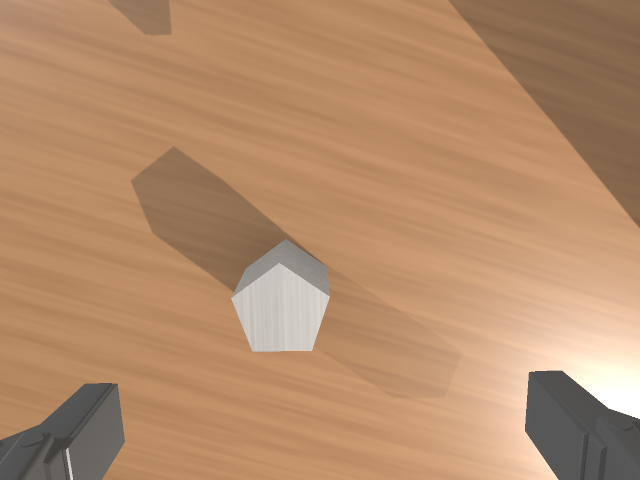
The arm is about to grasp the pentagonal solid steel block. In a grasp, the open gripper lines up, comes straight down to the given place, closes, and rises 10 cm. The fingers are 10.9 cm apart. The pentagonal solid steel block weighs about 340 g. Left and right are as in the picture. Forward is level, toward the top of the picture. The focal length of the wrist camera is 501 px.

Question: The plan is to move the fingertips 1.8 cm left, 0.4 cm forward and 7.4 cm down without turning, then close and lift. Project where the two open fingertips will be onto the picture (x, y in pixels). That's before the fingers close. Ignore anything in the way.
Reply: (145, 302) and (409, 295)

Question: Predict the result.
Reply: It's held firmly, and lifts cleanly.
